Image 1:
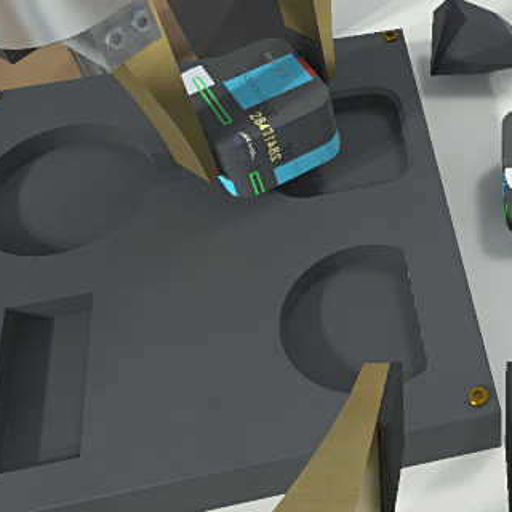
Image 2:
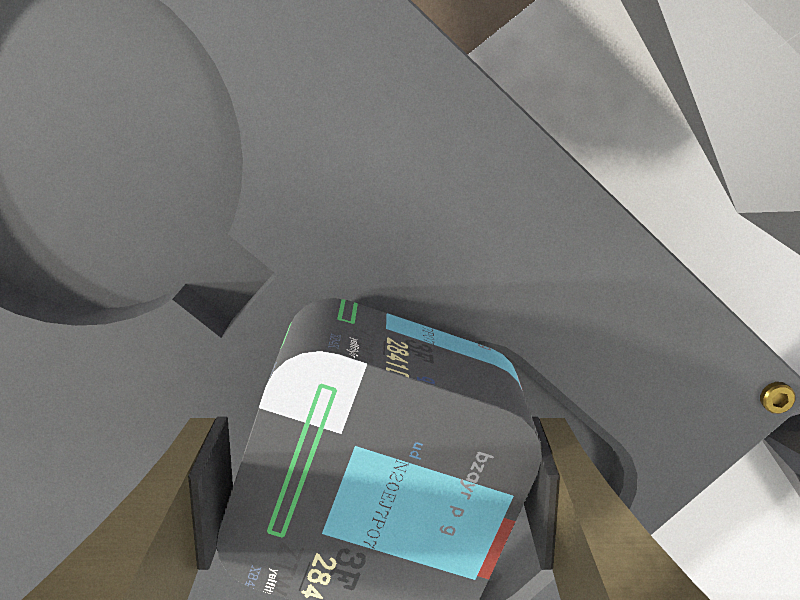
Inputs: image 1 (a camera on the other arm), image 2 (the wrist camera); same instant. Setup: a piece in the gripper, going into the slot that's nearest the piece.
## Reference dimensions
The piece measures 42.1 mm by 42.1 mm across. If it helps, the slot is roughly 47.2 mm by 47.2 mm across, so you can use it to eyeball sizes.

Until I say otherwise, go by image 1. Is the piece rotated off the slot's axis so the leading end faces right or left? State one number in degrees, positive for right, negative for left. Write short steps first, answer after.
Leading end at (267, 140)
20 mm back along its center line: (253, 98)
If it were straight, that would be at (253, 98)
The difference has a component of 0.0 px left
At about 3.07 px/mm, that's 0.0 / 3.07 = 0.0 mm
Its rear end leans asin(0.0 / 20) = 0° that way
Final answer: 0
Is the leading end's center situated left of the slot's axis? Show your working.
Leading end at (267, 140), slot at (338, 138)
Gap along the axis ≈ 5.0 mm
Pushed straight in, it lands at (270, 150)
Its miss has a component of 68.4 px left
Scale that way ≈ 2.82 px/mm
Offset = 68.4 / 2.82 = 24.3 mm
Final answer: yes
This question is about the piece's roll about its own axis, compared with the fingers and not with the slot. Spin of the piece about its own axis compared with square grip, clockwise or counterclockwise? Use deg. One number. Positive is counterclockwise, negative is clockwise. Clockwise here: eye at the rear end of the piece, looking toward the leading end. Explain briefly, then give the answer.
Across its leading end, its midline runs from (212, 166) to (320, 116)
Square in the fingers, that would run from (223, 177) to (308, 106)
So it's rolled about 20° clockwise
Final answer: -20
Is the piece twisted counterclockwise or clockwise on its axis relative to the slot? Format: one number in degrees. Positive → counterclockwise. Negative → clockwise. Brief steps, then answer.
Across its leading end, its midline runs from (212, 166) to (320, 116)
Matched to the slot, that would run from (206, 151) to (326, 130)
So it's rolled about 22° counterclockwise
Final answer: +22
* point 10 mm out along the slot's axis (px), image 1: (333, 118)
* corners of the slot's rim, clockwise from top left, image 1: (268, 105), (392, 85), (413, 174), (277, 198)
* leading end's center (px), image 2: (379, 427)
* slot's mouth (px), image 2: (476, 490)
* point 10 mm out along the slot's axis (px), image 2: (481, 521)
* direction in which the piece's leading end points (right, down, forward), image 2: [0.00, -0.32, 0.95]
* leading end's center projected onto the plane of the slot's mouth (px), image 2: (380, 415)
